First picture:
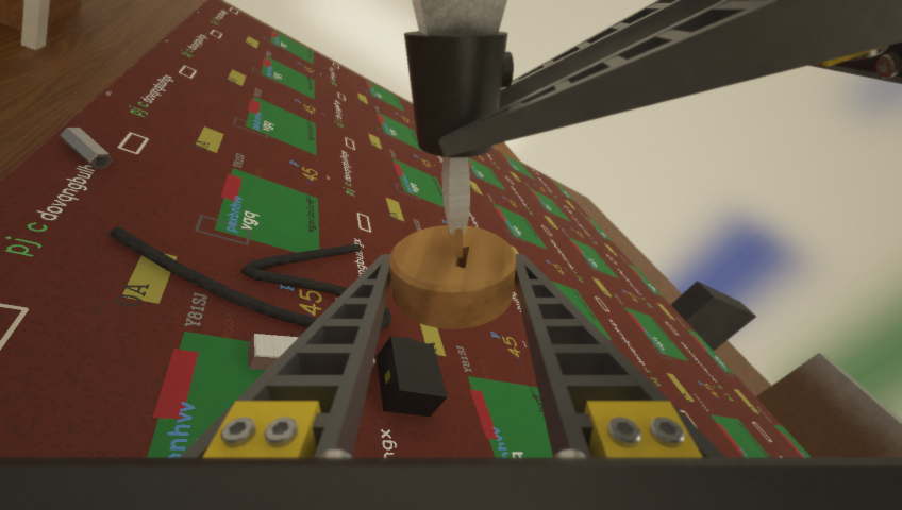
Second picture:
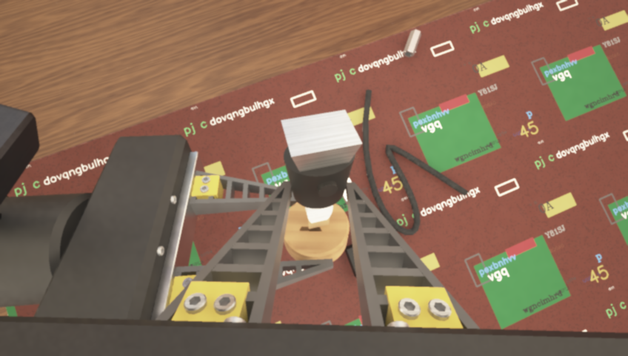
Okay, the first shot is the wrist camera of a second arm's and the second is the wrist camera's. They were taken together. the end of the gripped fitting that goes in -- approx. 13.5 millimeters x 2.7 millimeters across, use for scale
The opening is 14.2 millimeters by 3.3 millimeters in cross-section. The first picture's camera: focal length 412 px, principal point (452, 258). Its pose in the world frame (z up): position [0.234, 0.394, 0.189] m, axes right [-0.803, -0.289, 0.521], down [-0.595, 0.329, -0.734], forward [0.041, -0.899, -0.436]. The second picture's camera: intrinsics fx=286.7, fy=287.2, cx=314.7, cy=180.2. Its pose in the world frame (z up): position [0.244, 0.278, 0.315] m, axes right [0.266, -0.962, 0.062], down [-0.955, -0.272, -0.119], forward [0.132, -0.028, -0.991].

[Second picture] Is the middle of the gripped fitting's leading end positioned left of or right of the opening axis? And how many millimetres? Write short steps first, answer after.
Tip at (318, 225), opening at (310, 228)
Gap along the axis ≈ 0.2 mm
Pushed straight in, it lands at (318, 225)
Its miss has a component of 7.7 px right
Scale that way ≈ 1.57 px/mm
Offset = 7.7 / 1.57 = 4.9 mm
Answer: Right, 4.9 mm
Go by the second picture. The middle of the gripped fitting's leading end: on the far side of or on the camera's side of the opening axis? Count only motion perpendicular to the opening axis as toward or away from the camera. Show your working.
The second picture: tip at (318, 225), opening at (310, 228)
The first picture: tip at (455, 248), opening at (462, 256)
Let g be the gap along the axis, d the offset away from the second picture's camera, and s the offset to the right in the second picture
s ≈ 4.9 mm
In the second picture it looks 2.3 mm out along the axis: 0.48 g + 0.87 d - 0.02 s = 2.3
In the first picture it looks 2.7 mm out along the axis: 0.86 g + 0.04 d + 0.52 s = 2.7
Solving: g = 0.0 mm, d = 2.7 mm
Answer: Far side
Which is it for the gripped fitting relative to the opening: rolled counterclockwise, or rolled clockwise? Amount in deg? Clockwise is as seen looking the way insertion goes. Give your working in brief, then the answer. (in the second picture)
Across its tip, its midline runs from (309, 227) to (327, 222)
Matched to the opening, that would run from (308, 224) to (328, 225)
So it's rolled about 16° counterclockwise
Answer: Counterclockwise, 16 deg
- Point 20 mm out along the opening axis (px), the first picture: (462, 201)
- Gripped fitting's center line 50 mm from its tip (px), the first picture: (455, 96)
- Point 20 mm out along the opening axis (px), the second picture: (310, 212)
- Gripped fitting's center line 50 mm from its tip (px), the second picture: (319, 175)
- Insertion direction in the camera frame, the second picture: [0.00, 0.62, 0.78]
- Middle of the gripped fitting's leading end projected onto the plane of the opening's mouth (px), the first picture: (455, 249)
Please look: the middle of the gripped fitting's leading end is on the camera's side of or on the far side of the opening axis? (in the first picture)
Far side
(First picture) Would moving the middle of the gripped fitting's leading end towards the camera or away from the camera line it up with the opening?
Towards
